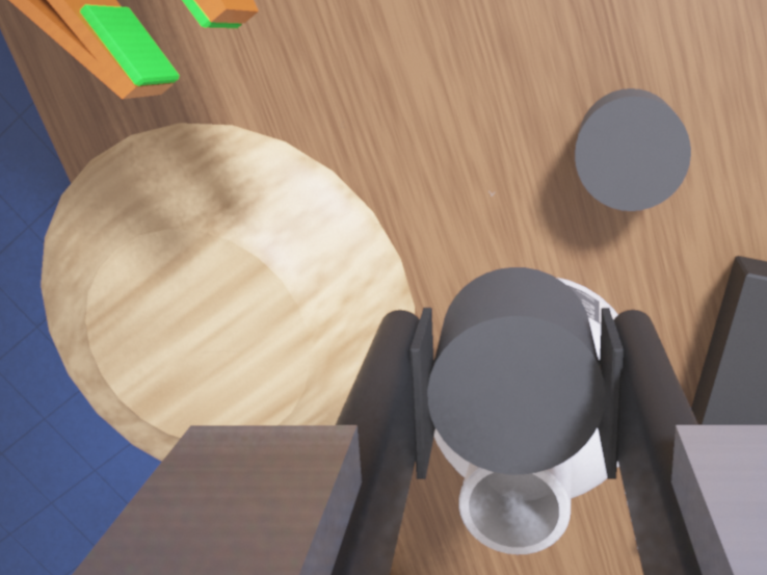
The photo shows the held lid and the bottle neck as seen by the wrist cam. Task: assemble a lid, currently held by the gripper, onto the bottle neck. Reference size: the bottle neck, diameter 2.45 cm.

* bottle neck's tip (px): [513, 509]
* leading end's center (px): [516, 337]
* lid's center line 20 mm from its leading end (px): [516, 386]
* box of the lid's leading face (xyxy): [442, 266, 591, 403]
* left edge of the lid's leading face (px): [442, 324]
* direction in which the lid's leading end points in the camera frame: [0.00, -0.32, 0.95]
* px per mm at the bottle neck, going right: 4.6
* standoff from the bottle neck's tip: 8.0 mm
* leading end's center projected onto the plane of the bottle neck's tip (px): [520, 321]
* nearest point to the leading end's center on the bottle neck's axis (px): [509, 532]
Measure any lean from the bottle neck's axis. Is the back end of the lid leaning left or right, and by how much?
Right, 6°
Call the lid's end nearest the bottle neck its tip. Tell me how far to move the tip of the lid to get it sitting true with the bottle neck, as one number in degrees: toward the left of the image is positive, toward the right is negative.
-6°
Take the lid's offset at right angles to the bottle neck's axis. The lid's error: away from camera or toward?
Toward the camera.
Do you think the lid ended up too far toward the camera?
Yes
